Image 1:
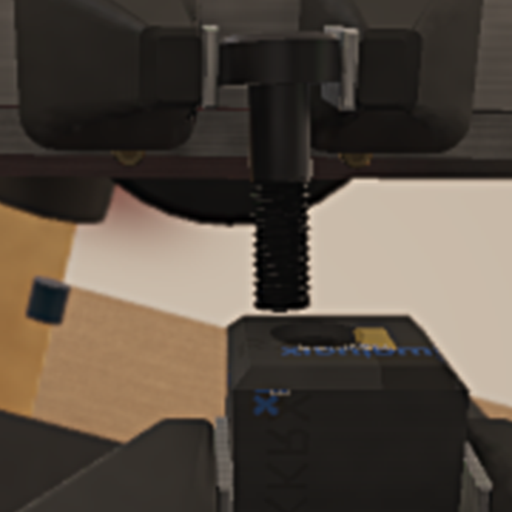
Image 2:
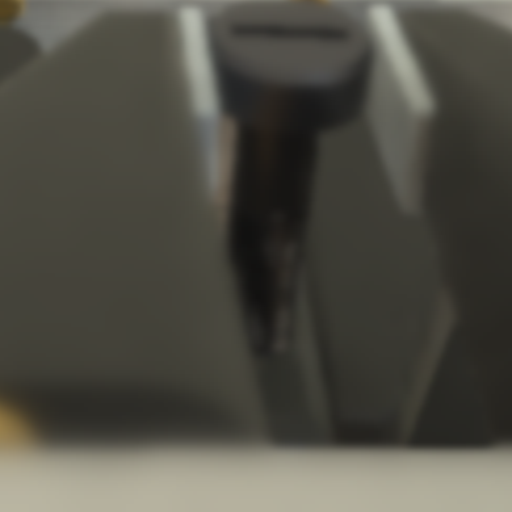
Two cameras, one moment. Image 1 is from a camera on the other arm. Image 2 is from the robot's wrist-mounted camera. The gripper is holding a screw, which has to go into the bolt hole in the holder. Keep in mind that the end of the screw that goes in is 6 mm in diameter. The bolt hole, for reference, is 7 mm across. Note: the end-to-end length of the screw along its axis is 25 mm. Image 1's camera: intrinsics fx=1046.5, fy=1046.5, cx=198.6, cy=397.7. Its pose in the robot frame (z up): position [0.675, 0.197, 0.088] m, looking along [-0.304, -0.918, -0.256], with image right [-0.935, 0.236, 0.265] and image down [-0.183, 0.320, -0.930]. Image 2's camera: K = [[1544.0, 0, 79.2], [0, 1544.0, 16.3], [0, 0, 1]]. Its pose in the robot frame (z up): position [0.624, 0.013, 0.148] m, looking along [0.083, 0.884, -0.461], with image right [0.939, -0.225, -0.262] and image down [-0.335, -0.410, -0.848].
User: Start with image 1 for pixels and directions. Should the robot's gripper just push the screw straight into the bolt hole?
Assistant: No. Swing the screw's back end 2° to the right and 4° toward the viewer, pivoting on its tip. Move the screw 3 mm to the right and 1 mm toward the viewer. Then slide it straight in.

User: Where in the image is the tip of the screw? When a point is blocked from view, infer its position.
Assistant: (282, 307)

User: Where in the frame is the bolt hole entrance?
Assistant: (317, 334)

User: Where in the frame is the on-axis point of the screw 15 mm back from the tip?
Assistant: (279, 151)

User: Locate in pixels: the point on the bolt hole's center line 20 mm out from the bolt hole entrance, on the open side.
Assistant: (325, 124)

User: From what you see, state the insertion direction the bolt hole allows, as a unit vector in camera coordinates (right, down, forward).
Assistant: [0.00, 0.94, 0.33]

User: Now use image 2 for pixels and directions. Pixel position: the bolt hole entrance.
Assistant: (205, 348)

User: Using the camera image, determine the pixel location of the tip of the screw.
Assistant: (253, 332)

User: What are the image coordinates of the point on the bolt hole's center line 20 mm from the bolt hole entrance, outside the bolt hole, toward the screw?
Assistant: (216, 112)

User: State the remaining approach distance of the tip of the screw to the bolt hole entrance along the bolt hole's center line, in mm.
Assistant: 2 mm

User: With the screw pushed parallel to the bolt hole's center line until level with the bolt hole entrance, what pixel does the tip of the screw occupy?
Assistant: (251, 359)

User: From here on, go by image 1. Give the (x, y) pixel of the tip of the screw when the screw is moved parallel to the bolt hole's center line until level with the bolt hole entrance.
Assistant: (281, 330)

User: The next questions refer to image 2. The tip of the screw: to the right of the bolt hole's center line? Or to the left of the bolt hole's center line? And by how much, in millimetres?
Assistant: 3 mm right

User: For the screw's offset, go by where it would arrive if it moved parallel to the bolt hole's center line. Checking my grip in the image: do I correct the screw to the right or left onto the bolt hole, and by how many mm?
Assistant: Left, 3 mm
